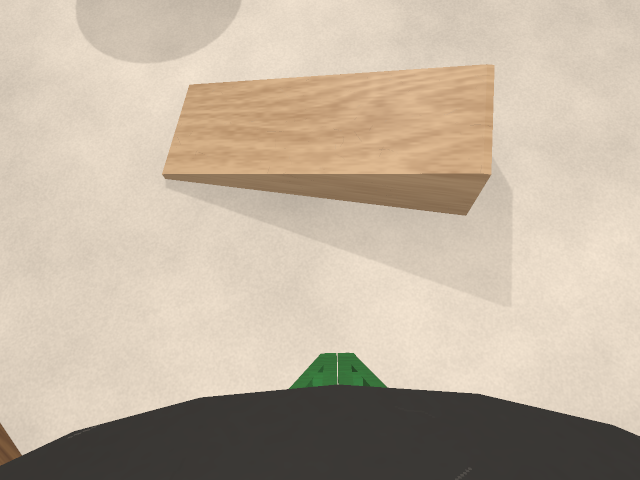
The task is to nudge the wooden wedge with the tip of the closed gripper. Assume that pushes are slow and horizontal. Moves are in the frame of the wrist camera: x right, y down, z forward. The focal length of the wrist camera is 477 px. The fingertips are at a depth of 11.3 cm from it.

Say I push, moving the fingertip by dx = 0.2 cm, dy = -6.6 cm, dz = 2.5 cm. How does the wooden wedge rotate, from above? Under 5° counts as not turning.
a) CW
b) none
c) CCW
a

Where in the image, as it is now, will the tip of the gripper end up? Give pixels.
(341, 120)

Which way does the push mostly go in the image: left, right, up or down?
up

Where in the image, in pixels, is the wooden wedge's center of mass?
(359, 138)
